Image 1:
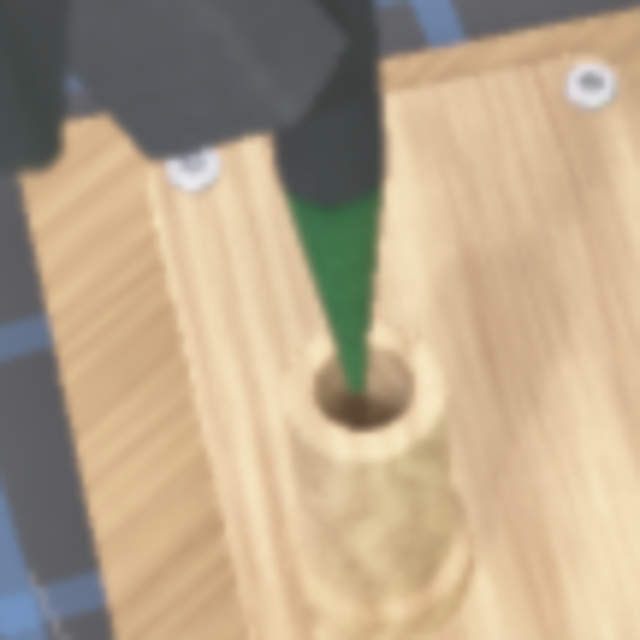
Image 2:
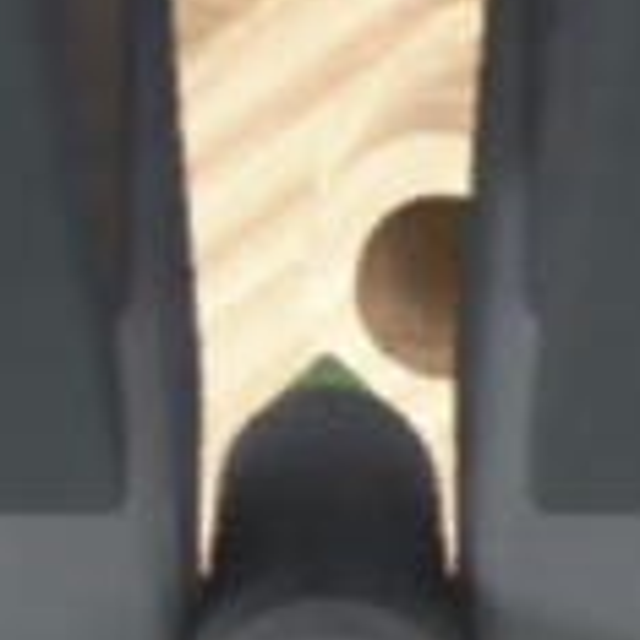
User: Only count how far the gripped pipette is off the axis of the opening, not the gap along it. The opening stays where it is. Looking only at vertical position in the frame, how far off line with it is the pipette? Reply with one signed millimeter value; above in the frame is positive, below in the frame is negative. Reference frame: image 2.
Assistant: -2 mm

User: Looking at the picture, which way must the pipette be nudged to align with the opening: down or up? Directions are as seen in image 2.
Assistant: Up

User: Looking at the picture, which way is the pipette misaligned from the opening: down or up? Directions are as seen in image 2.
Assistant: Down

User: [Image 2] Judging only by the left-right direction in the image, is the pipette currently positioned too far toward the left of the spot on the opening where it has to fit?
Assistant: Yes

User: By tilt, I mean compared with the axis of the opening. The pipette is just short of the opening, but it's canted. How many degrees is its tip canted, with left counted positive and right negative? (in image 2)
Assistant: +6°

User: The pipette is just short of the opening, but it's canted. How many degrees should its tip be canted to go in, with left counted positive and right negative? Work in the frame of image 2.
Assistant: -6°

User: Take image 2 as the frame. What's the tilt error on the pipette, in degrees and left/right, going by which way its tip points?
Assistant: 6° left

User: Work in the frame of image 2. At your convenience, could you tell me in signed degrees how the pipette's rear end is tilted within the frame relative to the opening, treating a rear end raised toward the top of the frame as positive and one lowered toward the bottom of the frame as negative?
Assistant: +4°

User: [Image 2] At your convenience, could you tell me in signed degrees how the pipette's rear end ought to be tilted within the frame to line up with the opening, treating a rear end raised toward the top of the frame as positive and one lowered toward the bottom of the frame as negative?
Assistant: -4°
